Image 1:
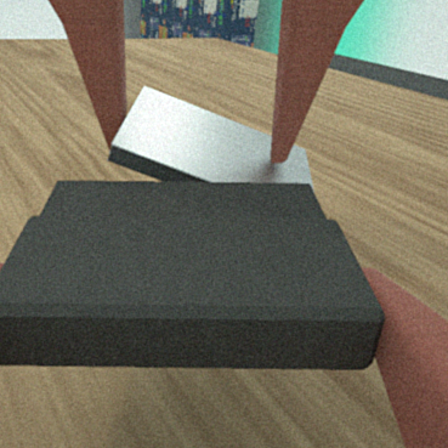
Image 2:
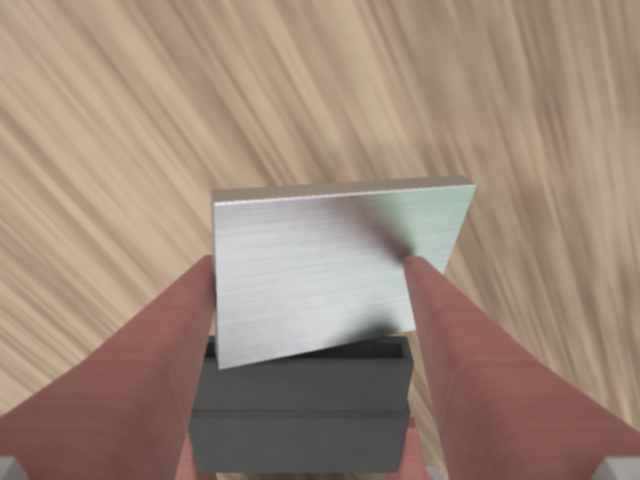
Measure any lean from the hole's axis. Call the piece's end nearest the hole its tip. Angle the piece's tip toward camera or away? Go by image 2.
toward

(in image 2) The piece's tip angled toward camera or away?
away

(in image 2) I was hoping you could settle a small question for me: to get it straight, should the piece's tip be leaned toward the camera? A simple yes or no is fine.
Yes

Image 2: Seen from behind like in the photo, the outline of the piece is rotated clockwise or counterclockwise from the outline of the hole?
counterclockwise

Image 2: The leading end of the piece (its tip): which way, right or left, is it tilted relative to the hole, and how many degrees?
Left, 6°

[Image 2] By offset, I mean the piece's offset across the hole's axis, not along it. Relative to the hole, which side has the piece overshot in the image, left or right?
Right

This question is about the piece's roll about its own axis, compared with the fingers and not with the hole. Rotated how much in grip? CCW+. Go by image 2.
+19°

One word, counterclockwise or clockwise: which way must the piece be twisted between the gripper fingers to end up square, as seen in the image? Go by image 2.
clockwise

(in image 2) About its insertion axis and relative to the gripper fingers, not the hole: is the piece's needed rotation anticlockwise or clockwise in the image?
clockwise
